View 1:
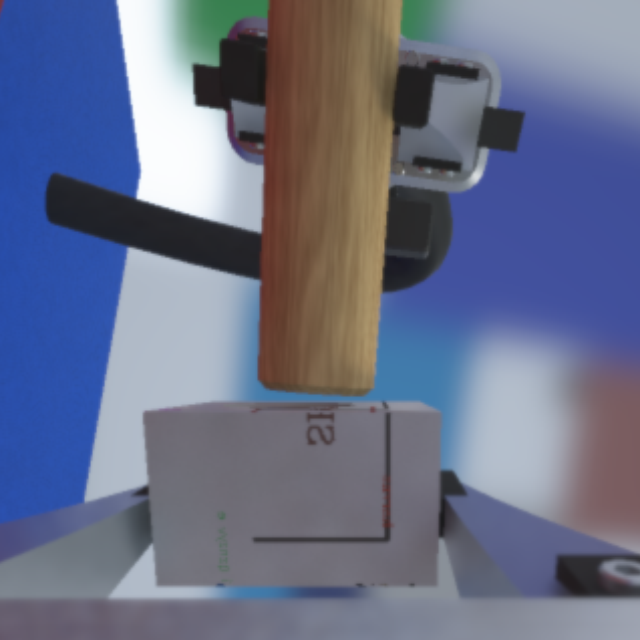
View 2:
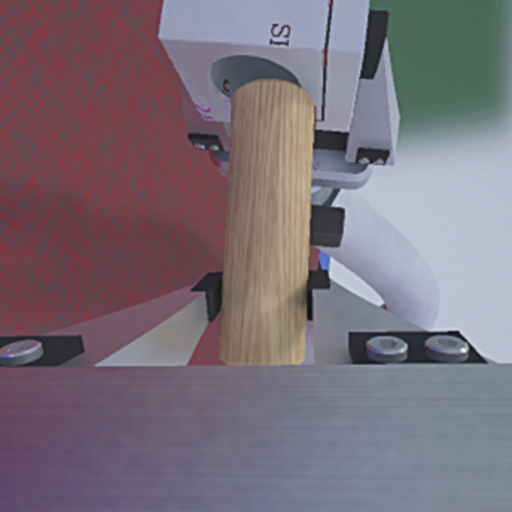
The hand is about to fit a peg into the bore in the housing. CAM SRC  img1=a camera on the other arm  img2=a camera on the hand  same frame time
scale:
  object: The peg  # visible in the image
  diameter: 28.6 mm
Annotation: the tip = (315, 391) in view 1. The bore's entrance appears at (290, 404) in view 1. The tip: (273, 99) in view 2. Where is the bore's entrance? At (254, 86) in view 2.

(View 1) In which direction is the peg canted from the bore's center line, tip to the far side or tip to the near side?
far side
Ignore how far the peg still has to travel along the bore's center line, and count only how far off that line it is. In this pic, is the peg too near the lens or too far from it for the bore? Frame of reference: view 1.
Too near
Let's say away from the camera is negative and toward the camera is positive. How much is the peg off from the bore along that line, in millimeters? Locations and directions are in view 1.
+2 mm
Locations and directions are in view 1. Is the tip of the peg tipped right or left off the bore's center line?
left
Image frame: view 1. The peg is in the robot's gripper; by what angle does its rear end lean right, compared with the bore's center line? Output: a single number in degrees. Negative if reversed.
4
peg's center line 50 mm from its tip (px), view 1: (327, 171)
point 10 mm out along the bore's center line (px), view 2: (251, 114)
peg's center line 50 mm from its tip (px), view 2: (267, 242)
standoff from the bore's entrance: 3 mm
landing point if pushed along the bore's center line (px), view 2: (274, 90)
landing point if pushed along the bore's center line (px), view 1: (316, 405)
